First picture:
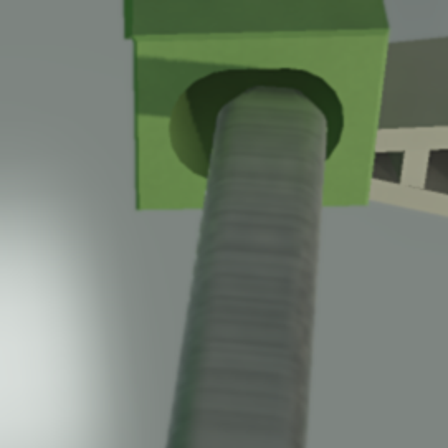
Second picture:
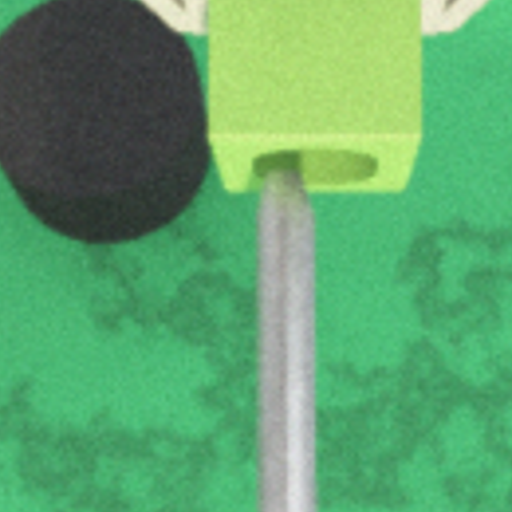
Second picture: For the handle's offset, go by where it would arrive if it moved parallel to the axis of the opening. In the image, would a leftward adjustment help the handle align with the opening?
No
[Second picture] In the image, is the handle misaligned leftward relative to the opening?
Yes
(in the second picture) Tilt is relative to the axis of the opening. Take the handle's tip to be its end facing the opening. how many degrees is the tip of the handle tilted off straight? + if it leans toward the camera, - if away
+7°
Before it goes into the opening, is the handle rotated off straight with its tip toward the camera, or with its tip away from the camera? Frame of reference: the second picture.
It's rotated with its tip toward the camera.
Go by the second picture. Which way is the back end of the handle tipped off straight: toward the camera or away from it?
The back end is tipped away from the camera.
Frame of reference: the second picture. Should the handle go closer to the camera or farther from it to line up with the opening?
Farther
